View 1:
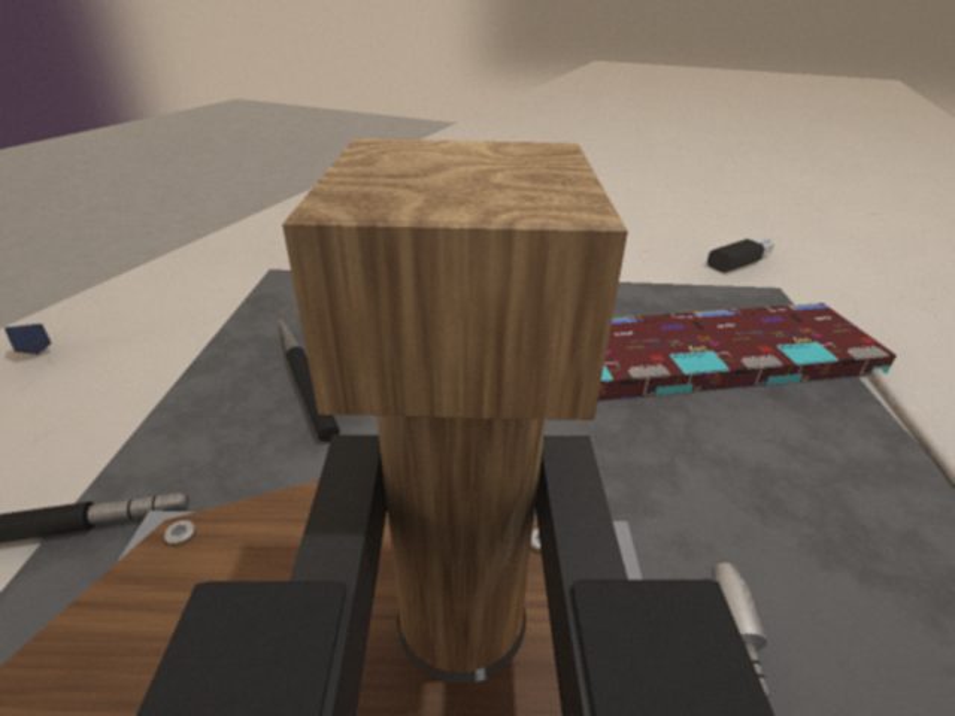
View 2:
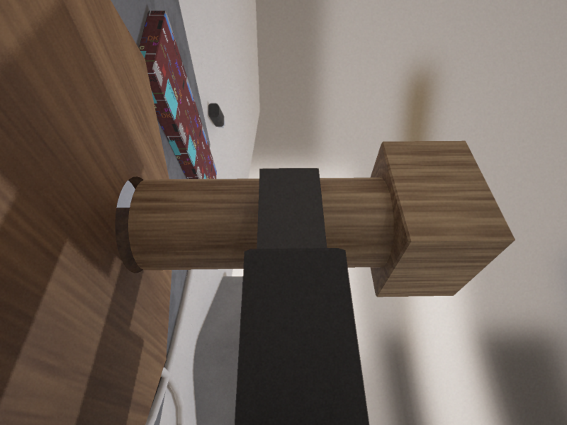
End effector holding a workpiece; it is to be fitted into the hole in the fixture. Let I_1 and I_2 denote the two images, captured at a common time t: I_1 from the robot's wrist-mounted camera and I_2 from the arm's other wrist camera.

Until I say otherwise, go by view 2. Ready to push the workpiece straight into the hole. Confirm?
Yes. It's lined up and straight, so guide it straight in.
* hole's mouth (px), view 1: (461, 615)
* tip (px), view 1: (461, 608)
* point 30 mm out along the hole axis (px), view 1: (461, 526)
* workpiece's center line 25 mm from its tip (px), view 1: (461, 533)
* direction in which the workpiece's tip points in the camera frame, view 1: [-0.02, 0.82, 0.57]
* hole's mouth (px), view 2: (138, 224)
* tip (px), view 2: (148, 224)
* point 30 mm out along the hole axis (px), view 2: (240, 223)
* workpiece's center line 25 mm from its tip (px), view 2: (234, 223)
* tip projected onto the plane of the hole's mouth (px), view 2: (138, 224)
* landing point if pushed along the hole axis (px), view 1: (461, 616)
